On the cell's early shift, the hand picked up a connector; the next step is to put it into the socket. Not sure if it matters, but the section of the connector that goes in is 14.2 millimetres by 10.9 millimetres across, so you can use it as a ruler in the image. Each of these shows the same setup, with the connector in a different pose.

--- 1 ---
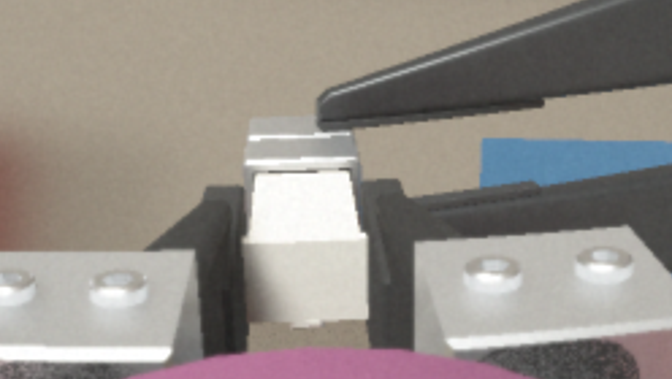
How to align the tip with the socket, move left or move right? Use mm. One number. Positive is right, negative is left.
0
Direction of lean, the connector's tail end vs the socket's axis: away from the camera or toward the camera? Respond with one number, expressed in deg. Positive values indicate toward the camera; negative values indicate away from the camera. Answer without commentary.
0
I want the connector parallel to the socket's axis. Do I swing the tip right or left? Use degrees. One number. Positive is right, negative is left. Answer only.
0
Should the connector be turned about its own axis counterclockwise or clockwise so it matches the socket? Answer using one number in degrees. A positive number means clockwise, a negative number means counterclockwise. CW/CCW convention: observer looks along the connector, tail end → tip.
0
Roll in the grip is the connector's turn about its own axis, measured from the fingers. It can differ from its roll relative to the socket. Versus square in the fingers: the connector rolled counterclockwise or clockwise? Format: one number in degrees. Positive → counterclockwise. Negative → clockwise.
0
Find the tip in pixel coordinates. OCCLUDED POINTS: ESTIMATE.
[303, 205]

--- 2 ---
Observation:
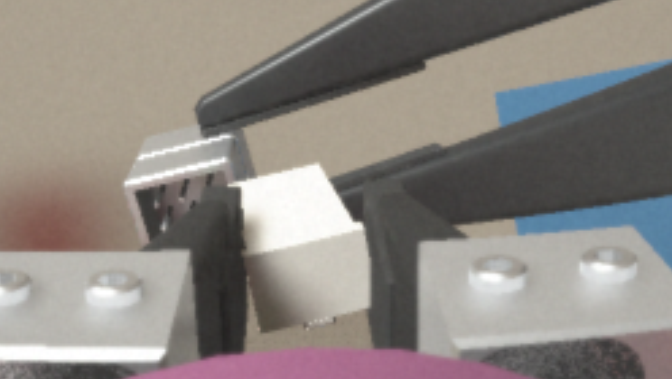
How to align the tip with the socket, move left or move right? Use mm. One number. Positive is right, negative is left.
-14
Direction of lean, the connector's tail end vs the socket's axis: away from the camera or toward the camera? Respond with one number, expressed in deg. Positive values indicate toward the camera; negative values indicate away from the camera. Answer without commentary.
+1
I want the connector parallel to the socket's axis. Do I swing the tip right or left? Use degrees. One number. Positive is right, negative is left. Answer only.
+9
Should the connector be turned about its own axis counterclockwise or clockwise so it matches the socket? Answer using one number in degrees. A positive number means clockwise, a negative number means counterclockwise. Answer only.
-4
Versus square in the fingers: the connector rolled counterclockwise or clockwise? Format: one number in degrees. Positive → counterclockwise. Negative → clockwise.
+9
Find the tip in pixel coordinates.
[279, 206]

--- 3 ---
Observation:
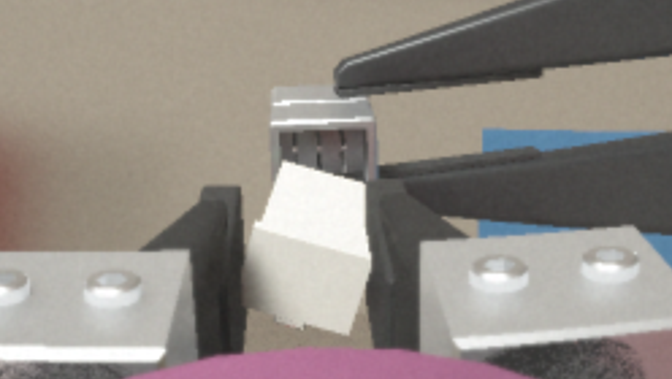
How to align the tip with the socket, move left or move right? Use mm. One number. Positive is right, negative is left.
+2
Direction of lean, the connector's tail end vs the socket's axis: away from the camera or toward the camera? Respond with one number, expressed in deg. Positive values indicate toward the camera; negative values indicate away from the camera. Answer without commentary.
0
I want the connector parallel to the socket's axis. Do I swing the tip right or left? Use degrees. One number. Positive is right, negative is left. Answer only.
-6
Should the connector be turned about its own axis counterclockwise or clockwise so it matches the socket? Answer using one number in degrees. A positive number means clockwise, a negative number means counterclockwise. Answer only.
-17
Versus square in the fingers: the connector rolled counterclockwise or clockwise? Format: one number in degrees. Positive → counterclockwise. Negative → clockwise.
-17
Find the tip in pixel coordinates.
[318, 204]

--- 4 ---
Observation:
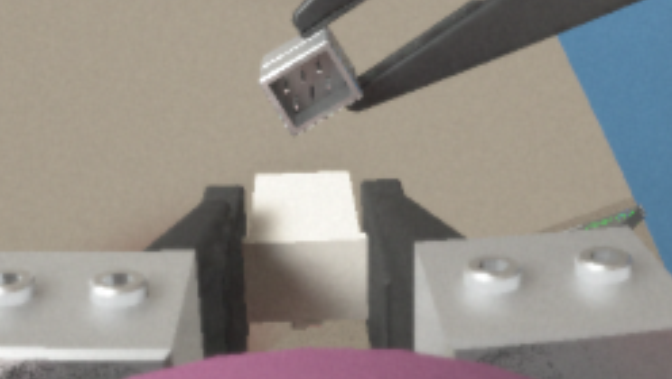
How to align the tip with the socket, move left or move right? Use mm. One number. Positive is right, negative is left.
+2
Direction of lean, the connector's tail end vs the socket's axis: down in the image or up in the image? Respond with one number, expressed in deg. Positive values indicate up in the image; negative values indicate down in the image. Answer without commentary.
0
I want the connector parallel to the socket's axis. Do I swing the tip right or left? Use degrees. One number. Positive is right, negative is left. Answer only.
0
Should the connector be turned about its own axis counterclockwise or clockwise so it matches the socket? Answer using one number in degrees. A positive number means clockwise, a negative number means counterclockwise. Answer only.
-29
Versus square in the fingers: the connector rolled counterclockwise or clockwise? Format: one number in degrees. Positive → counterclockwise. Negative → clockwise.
0
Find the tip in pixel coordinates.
[303, 205]

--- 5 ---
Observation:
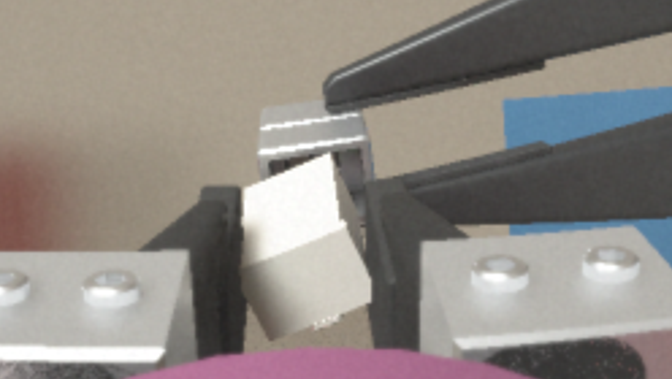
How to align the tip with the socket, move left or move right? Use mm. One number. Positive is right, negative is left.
+3
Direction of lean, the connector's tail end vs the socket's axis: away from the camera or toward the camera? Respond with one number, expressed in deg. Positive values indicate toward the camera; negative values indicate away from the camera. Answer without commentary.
-2
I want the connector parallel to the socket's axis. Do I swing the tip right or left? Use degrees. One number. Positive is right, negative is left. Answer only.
0
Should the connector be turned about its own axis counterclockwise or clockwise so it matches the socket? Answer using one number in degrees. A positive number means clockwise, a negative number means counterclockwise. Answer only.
+16
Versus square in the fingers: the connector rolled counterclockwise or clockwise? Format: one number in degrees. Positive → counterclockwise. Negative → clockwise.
+22
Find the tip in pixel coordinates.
[302, 200]

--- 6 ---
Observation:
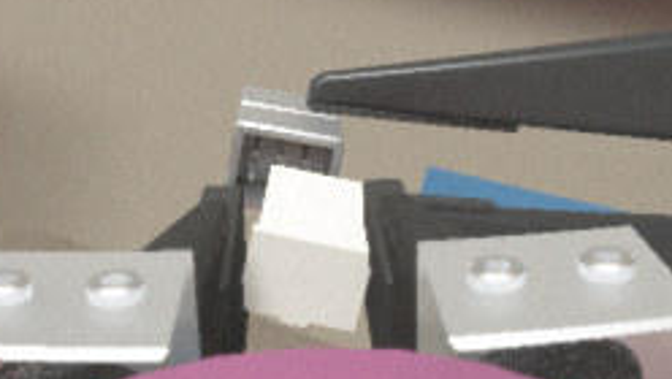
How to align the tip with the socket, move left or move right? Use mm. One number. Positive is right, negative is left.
-4
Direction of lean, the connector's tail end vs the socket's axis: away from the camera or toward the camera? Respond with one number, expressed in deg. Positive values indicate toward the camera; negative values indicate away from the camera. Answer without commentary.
0
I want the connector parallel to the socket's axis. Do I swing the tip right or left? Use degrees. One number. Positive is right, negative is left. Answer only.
-3
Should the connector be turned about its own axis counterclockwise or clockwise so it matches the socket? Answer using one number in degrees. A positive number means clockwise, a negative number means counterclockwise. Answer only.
-2
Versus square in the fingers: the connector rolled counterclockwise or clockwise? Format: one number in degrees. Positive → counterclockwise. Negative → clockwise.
-14
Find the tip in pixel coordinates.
[310, 205]

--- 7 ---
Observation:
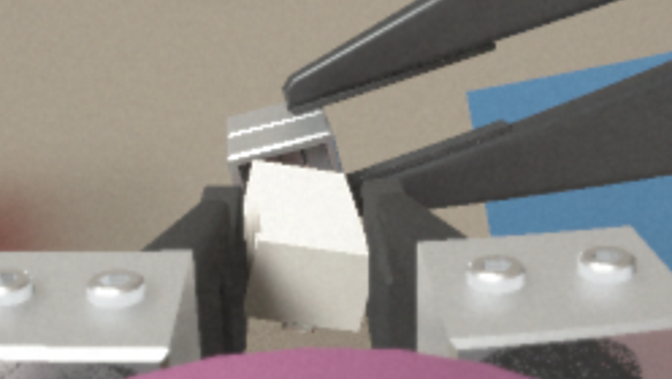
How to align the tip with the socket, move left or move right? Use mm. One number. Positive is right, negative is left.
0
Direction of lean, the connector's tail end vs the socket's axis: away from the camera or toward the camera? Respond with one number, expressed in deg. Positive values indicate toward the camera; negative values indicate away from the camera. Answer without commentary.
-4
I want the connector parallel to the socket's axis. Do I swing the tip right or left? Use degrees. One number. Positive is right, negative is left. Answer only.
0
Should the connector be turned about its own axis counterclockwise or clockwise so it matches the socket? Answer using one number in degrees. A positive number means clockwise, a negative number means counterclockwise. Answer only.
-25
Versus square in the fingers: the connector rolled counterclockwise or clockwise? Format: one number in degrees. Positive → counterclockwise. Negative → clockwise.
-14
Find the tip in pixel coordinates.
[291, 198]

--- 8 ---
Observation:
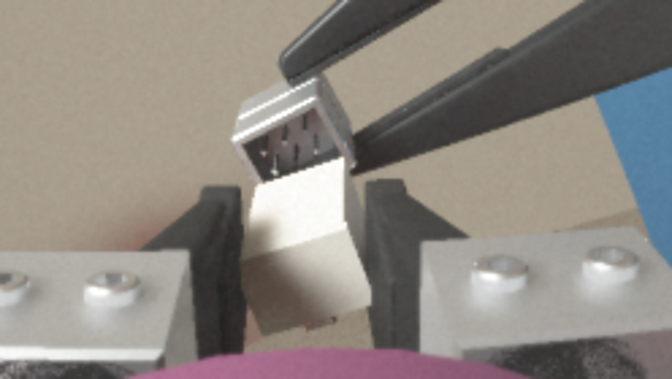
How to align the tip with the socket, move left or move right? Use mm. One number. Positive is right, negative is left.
-3
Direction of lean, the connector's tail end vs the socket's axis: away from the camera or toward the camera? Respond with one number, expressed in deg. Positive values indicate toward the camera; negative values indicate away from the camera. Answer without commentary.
-1
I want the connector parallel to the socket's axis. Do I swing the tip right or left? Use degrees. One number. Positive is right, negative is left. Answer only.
-2
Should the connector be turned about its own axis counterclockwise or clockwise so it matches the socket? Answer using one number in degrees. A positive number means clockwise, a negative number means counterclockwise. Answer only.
-8
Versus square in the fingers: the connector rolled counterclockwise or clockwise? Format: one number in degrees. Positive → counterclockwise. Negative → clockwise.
+18
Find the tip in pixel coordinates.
[312, 202]
